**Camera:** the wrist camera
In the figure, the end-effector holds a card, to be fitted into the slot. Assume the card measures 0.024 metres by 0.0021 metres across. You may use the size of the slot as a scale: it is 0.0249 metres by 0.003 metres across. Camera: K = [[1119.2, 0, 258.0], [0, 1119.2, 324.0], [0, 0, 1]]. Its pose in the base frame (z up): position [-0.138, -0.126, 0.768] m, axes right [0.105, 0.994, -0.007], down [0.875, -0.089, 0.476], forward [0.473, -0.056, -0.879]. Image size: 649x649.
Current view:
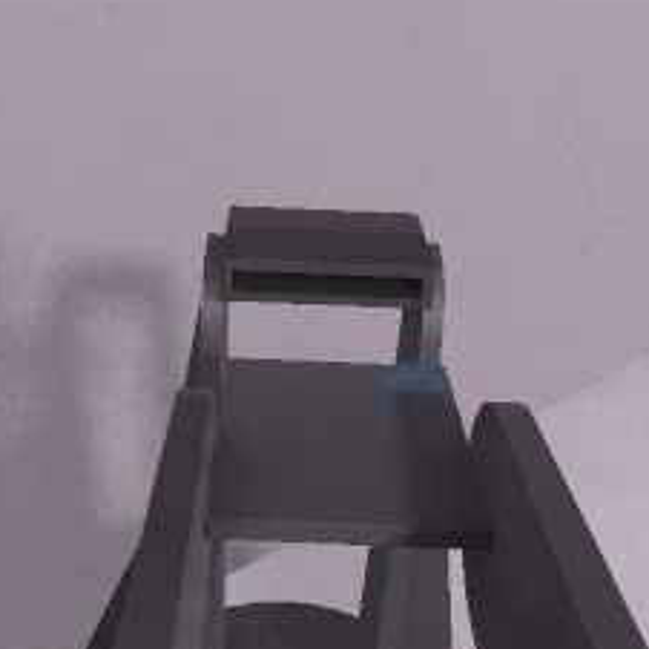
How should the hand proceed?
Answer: It's lined up and straight, so guide it straight in.

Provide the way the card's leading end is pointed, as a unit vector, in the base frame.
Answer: [0.09, 0.01, -1.00]

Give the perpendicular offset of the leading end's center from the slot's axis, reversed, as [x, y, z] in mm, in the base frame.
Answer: [0.0, 0.0, 0.0]

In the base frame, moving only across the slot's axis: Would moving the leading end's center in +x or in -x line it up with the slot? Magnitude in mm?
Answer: 0.0 mm

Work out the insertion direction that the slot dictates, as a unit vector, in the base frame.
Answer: [0.09, 0.01, -1.00]
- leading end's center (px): (334, 369)
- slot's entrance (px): (327, 285)
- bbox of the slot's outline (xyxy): [231, 270, 423, 299]
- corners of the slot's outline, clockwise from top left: (232, 270), (423, 278), (421, 299), (231, 291)
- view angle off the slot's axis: 21.2°
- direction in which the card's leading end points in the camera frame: [0.03, -0.39, 0.92]
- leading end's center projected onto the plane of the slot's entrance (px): (327, 285)
